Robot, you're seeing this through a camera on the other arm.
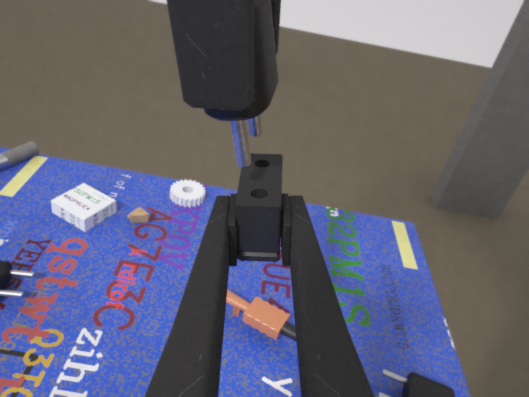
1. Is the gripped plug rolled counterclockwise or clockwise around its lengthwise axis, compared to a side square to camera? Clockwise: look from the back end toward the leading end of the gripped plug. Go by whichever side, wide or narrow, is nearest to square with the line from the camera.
Clockwise
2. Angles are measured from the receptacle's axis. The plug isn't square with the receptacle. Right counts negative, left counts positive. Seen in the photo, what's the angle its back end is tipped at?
6°
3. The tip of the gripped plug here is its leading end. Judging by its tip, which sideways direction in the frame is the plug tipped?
Right
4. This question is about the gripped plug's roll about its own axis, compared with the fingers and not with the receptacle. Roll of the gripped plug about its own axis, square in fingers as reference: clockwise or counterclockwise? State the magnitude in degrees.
0°
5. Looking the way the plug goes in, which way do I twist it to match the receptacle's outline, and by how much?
Counterclockwise, 7°
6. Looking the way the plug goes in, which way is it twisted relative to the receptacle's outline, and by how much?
Clockwise, 7°
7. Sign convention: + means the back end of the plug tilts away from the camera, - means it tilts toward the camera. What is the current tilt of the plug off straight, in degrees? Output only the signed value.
-2
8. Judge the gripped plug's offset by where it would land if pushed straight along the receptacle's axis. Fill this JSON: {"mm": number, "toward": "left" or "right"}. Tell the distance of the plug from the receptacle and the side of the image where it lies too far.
{"mm": 3.2, "toward": "left"}
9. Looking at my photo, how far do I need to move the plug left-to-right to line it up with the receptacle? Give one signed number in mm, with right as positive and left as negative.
+3.2 mm
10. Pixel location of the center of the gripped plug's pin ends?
x=250, y=148
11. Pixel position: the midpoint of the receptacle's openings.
x=260, y=177
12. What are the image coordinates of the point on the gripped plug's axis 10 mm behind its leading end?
x=246, y=120
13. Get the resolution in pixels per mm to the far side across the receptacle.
1.6
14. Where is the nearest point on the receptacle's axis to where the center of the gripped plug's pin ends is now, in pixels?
x=260, y=148
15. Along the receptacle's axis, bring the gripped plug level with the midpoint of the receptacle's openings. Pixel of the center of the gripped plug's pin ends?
x=251, y=177
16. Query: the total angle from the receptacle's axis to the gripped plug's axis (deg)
7°
